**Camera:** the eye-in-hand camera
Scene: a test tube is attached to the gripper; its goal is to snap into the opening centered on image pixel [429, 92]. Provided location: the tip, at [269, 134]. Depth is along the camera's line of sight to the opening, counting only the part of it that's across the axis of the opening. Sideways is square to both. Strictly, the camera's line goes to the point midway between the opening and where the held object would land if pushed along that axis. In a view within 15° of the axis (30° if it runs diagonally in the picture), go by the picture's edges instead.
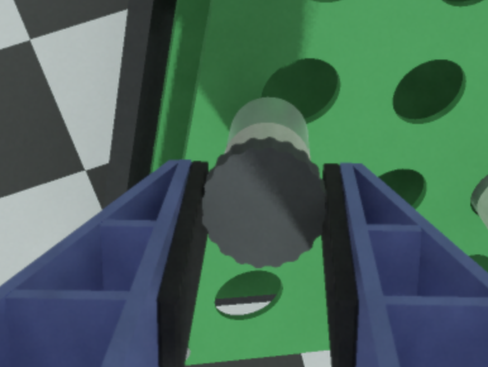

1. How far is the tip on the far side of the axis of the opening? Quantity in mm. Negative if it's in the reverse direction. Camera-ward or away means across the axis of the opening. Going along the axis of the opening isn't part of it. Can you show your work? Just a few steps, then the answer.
Tip at [269, 134], opening at [429, 92]
Gap along the axis ≈ 6.2 mm
Pushed straight in, it lands at [259, 112]
Its miss has a component of 67.2 px toward the camera
Scale that way ≈ 4.04 px/mm
Offset = 67.2 / 4.04 = 16.6 mm
=> -16.6

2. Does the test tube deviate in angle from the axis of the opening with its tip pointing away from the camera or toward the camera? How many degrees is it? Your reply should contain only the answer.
away, 31°

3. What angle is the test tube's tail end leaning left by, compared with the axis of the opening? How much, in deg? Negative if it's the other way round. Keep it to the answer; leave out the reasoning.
3

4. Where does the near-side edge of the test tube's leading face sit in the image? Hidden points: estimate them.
[252, 103]

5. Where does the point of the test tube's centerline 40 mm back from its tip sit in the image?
[264, 203]

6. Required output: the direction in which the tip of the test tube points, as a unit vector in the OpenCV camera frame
[0.00, -0.26, 0.96]

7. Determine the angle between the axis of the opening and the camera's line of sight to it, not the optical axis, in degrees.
45°

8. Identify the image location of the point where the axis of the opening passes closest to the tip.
[443, 112]
